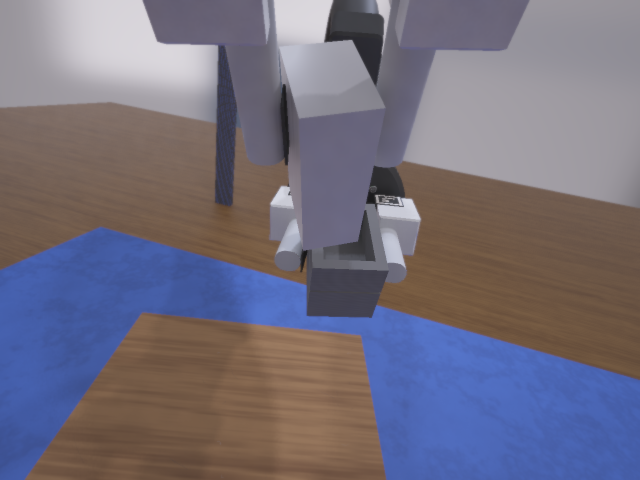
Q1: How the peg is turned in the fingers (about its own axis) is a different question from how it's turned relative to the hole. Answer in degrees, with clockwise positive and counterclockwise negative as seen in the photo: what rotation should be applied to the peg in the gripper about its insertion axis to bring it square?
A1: +12°

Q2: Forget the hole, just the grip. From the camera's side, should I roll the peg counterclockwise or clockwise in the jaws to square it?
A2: clockwise

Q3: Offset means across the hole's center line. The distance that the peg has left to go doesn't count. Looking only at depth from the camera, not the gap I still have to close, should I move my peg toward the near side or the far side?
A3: Toward the far side.

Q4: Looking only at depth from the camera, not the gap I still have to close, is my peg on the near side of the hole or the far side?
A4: It's on the near side.

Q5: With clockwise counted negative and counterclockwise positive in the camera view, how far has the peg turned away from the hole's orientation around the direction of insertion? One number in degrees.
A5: +11°

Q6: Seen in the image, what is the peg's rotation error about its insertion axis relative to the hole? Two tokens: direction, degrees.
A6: anticlockwise 11

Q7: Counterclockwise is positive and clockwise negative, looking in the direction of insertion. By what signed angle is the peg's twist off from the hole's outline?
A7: +11°

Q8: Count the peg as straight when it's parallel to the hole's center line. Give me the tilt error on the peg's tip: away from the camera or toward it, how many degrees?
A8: Away from the camera, 12°

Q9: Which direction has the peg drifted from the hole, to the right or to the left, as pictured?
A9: It has drifted to the left.

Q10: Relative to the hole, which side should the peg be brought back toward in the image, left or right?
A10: Right

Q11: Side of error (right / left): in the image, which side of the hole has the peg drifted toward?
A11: Left

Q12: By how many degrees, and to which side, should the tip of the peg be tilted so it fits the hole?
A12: 2° to the left
